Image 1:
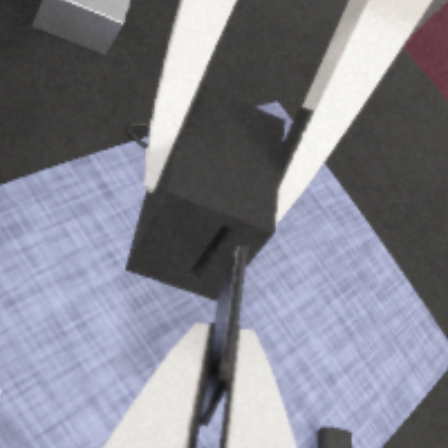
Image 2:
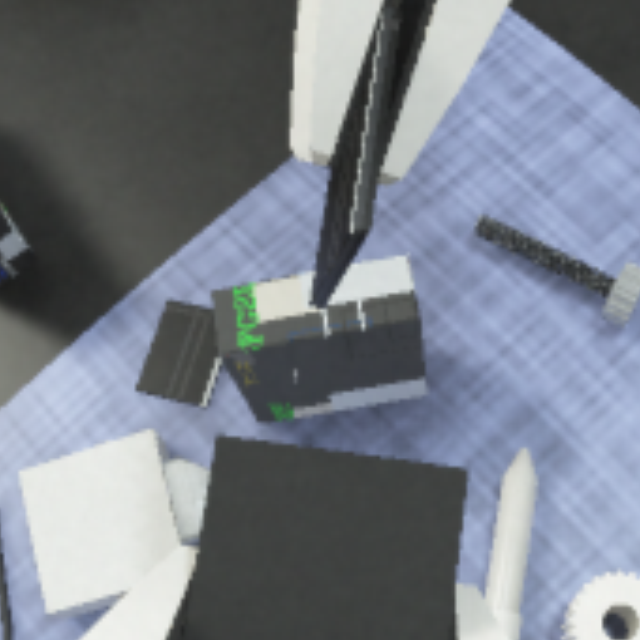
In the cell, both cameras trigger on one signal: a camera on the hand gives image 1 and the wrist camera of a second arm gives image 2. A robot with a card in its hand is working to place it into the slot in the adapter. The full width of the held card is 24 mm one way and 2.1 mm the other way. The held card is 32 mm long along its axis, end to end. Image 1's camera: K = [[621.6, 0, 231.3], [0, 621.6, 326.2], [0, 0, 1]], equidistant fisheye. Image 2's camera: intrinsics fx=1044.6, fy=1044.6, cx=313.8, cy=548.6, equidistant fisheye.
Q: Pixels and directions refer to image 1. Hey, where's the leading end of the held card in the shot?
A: (231, 276)
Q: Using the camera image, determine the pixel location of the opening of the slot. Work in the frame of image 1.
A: (208, 253)
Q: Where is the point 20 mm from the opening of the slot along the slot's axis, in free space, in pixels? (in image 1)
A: (198, 315)
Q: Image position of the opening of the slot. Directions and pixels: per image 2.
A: (314, 481)
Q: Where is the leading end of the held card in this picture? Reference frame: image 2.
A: (337, 272)
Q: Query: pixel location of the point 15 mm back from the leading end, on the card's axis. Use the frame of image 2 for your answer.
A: (353, 165)
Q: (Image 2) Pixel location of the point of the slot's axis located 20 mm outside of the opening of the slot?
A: (334, 340)
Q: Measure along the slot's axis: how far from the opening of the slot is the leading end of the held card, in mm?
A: 20.7 mm
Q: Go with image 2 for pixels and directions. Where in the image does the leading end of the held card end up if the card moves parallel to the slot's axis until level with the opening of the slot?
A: (312, 438)
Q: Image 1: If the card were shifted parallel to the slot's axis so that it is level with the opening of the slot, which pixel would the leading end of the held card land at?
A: (241, 209)
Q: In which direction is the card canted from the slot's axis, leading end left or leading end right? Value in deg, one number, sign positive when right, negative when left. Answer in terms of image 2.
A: 0
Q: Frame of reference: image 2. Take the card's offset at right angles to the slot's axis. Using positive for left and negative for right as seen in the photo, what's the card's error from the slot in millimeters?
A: +1.0 mm
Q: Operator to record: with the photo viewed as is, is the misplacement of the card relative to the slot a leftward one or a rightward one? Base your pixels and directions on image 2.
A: Leftward
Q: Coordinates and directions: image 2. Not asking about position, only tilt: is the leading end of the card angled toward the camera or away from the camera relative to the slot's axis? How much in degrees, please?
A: 0°
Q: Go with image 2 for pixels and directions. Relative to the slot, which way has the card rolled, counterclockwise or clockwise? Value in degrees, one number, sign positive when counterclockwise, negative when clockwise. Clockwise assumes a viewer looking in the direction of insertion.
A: 12
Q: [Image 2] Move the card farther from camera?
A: Yes
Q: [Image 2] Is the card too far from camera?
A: No
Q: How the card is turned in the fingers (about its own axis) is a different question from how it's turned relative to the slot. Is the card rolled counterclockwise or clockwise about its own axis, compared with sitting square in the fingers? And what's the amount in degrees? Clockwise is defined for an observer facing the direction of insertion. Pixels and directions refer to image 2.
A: 8° clockwise
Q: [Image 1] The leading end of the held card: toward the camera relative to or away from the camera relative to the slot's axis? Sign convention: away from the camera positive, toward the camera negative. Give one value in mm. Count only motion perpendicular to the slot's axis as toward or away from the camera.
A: -19.7
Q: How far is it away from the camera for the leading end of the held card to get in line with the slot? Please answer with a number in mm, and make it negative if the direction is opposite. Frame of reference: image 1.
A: 19.7
